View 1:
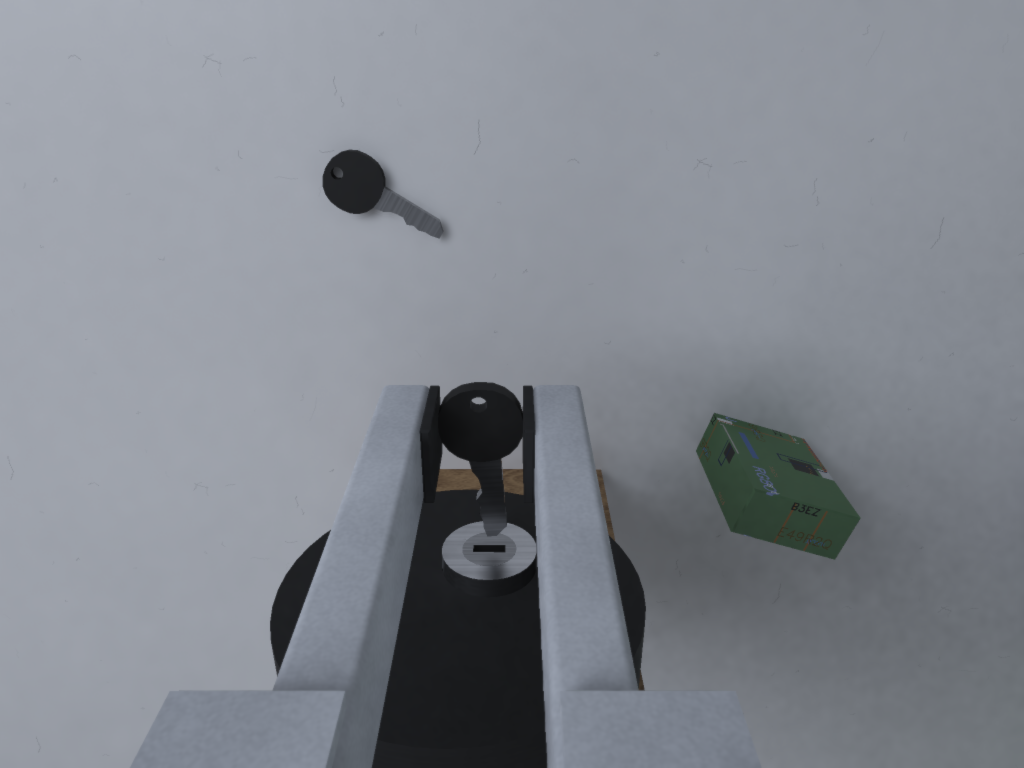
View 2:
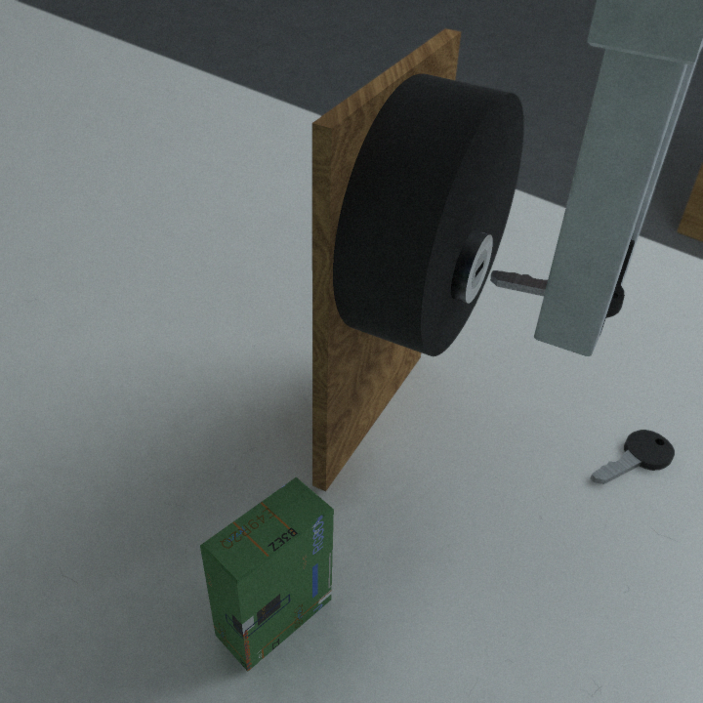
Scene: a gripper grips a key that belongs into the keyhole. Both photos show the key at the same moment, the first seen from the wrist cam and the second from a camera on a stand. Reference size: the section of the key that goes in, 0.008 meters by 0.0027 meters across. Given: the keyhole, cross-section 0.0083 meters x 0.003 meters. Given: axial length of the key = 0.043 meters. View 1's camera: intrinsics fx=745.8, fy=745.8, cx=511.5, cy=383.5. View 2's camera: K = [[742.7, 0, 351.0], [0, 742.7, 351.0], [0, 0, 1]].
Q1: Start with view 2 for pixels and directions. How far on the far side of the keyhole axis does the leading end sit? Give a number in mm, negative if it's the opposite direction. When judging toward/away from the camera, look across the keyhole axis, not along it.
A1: -0.4
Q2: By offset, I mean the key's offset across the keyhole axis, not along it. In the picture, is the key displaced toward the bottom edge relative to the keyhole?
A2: Yes
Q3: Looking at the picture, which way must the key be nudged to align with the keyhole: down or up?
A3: Up
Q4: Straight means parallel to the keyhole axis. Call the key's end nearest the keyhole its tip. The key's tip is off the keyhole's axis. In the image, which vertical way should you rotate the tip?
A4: Up
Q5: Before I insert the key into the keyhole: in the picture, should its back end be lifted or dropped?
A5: Dropped
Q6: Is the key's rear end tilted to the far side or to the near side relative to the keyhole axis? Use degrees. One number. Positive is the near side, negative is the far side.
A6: -1
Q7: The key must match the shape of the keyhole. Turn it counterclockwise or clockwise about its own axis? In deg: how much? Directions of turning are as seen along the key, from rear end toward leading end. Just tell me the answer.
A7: 0°
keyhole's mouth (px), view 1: [489, 548]
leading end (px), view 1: [492, 532]
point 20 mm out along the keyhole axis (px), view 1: [488, 482]
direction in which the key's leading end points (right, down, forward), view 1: [0.07, 0.87, 0.49]
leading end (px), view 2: [491, 275]
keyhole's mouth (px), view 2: [479, 269]
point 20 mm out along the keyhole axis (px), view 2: [535, 286]
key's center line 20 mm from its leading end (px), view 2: [550, 287]
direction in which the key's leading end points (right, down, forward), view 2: [-0.91, -0.23, 0.34]
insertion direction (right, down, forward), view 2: [-0.88, -0.33, 0.34]
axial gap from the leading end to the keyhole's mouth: 4.7 mm
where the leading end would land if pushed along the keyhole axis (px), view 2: [478, 271]
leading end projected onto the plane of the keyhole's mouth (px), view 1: [492, 547]
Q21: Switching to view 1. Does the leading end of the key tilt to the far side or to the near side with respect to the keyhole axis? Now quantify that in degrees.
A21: 4° to the far side
